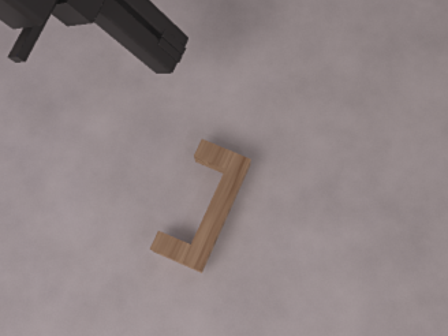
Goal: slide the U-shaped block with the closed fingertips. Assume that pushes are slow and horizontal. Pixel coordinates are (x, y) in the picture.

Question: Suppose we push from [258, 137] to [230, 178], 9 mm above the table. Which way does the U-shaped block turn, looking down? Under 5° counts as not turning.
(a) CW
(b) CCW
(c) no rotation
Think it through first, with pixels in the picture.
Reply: In the picture, it goes mostly down.
The center of mass is at [208, 208].
The push's line passes through the center of mass.
Pushing down, through the center of mass, slides it with almost no turn.
Answer: c
